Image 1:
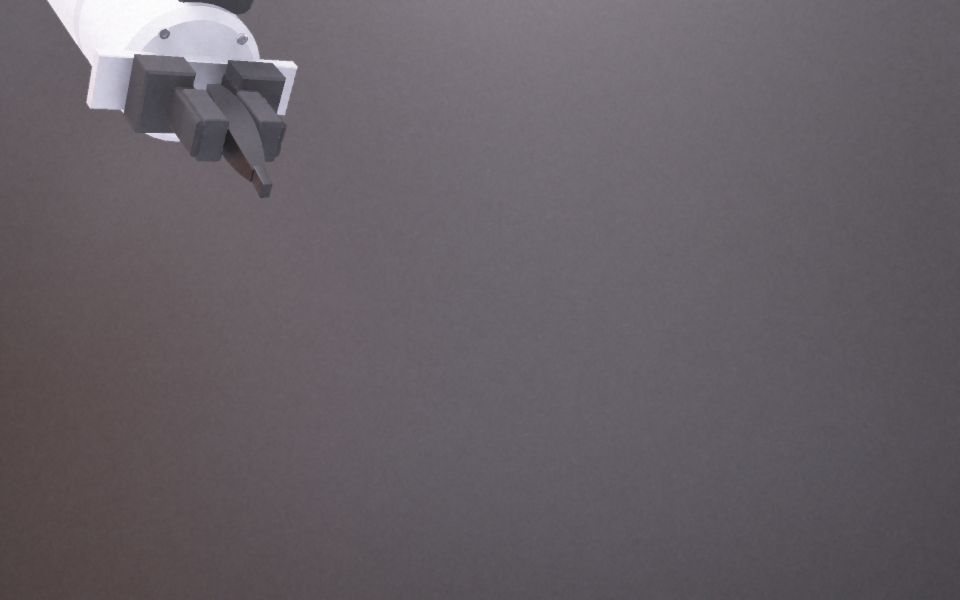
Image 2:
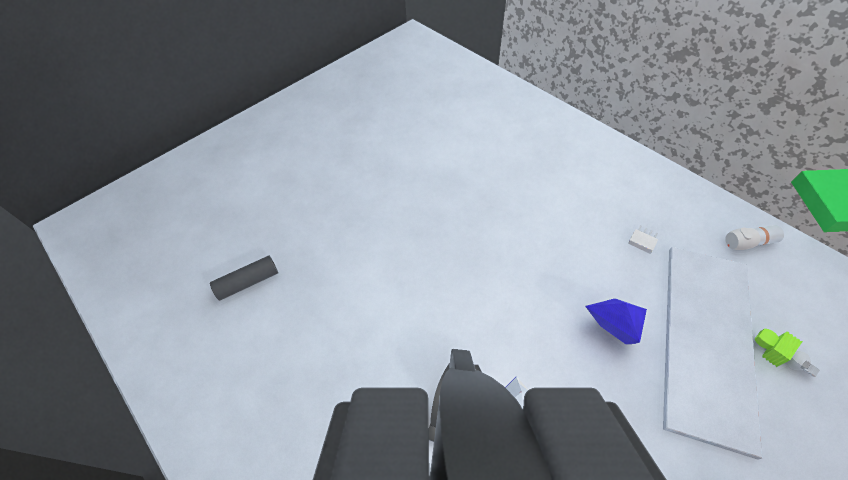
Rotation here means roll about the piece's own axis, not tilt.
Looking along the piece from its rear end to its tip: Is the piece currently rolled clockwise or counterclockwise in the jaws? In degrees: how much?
Clockwise, 7°
